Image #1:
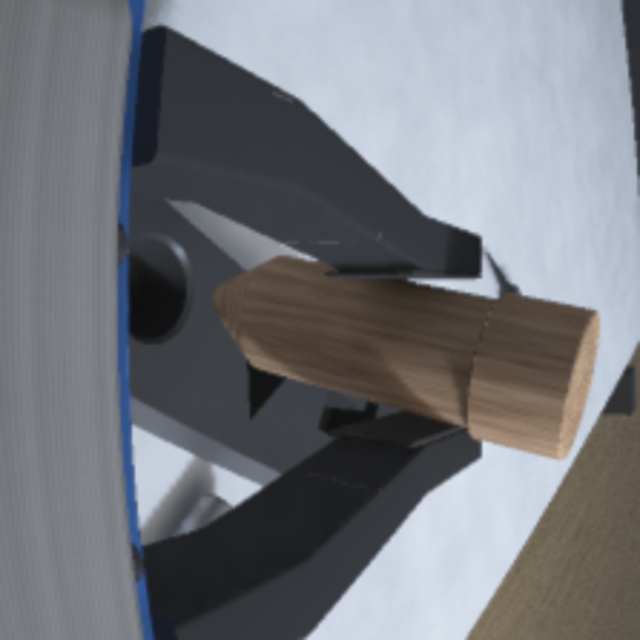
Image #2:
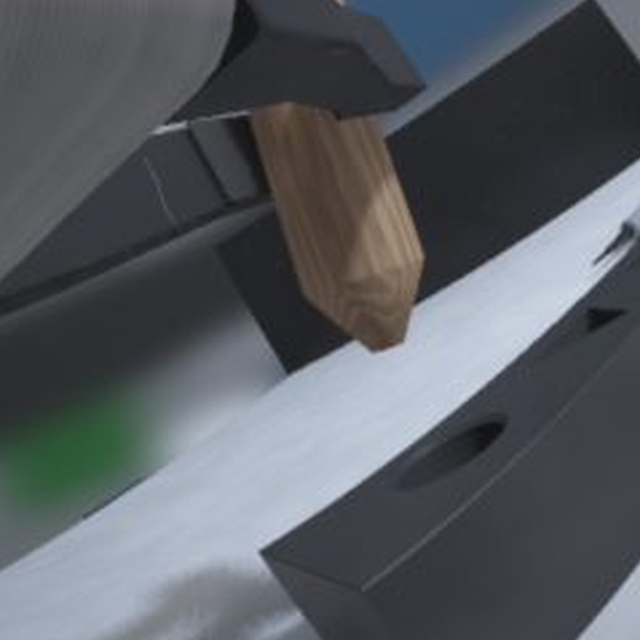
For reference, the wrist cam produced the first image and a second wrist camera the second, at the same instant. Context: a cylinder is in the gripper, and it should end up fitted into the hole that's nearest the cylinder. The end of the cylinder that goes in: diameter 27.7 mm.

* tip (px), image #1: (222, 298)
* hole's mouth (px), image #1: (154, 288)
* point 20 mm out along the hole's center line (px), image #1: (203, 288)
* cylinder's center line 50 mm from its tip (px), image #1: (402, 343)
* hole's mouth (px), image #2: (447, 451)
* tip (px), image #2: (387, 347)
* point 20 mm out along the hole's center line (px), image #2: (402, 380)
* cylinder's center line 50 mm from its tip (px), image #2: (318, 136)
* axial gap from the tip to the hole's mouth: 28.6 mm
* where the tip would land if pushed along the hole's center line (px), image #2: (454, 451)
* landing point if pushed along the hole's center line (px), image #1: (149, 298)

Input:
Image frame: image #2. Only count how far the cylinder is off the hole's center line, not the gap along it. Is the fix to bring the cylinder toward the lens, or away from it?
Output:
Away from the lens, 2.8 mm.

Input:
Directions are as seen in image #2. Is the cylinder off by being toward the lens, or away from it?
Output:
Toward the lens, 2.8 mm.

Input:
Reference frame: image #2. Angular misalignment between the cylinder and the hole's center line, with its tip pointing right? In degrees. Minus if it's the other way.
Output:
-13

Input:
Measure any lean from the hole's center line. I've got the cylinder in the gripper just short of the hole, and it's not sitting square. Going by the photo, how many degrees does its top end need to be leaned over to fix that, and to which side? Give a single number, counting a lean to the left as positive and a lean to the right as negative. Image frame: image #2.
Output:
13°

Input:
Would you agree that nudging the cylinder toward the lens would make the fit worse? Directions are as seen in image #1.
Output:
Yes

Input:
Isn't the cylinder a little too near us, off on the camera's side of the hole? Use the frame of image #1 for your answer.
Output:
Yes
